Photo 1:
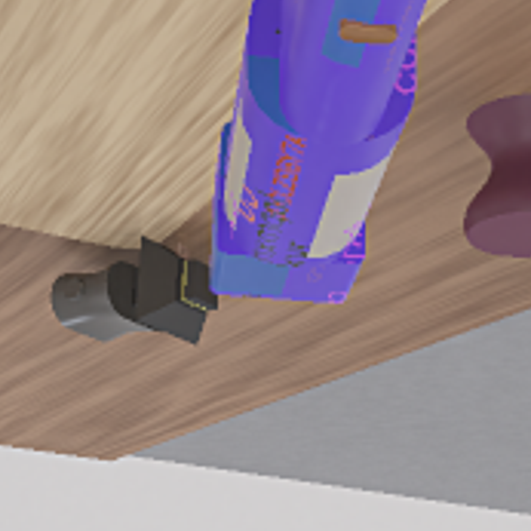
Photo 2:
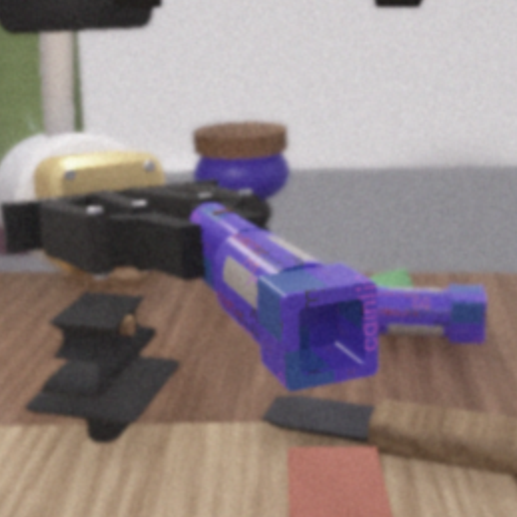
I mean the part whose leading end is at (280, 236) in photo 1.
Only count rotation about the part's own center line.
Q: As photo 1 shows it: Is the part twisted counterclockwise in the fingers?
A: no
